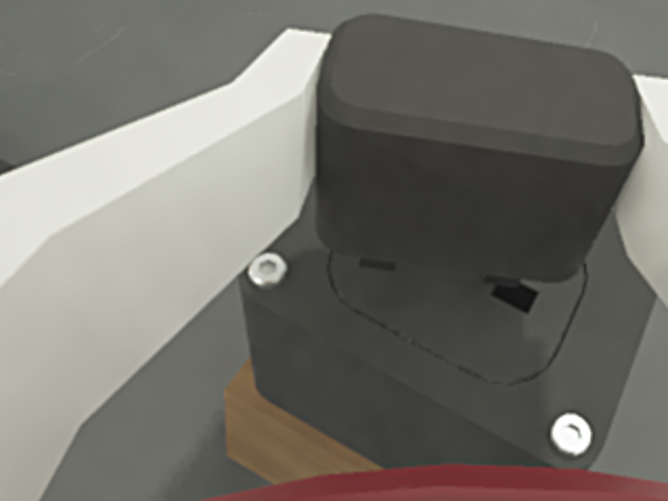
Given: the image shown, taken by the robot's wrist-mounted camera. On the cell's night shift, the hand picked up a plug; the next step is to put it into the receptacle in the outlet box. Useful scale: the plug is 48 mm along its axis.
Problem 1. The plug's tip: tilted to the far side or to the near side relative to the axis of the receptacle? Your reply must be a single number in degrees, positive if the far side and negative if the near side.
0

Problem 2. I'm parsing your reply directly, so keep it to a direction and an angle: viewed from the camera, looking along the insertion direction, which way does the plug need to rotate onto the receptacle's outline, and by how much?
clockwise 23°

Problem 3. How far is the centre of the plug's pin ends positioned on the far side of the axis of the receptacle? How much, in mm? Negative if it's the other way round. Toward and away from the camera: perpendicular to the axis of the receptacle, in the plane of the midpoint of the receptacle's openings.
-3

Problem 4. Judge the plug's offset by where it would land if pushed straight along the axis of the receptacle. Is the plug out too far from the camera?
No

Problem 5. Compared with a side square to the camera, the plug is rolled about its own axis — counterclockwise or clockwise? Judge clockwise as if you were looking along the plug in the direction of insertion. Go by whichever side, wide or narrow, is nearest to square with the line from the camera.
Counterclockwise

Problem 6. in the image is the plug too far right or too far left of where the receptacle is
too far left
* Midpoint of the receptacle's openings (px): (461, 266)
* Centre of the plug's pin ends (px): (439, 269)
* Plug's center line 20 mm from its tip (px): (456, 203)
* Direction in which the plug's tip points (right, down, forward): [-0.17, 0.65, 0.74]
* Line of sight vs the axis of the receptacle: 33°
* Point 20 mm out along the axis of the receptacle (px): (478, 201)
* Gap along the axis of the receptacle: 2 mm
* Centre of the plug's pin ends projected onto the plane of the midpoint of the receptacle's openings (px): (438, 276)
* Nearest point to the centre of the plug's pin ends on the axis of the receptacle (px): (463, 258)
